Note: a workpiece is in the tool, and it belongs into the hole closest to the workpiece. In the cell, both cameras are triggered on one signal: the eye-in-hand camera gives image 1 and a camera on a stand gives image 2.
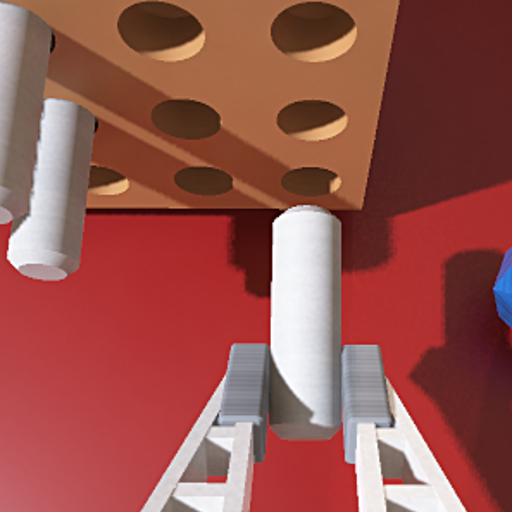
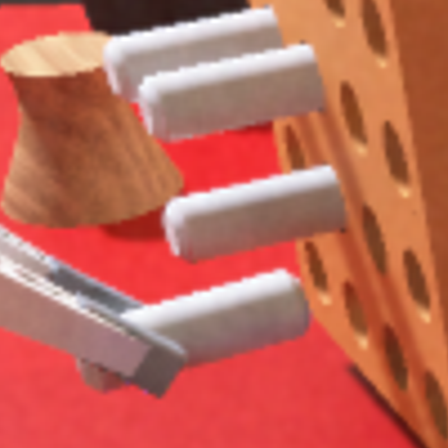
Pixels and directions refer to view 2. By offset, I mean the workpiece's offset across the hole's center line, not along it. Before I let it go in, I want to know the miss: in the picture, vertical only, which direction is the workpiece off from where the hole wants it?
Up

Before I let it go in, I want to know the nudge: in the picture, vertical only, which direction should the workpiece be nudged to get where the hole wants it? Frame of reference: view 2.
Down

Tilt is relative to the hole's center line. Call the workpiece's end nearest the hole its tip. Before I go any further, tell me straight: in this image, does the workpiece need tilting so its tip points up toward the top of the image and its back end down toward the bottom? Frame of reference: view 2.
No

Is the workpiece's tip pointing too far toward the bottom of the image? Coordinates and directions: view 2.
No
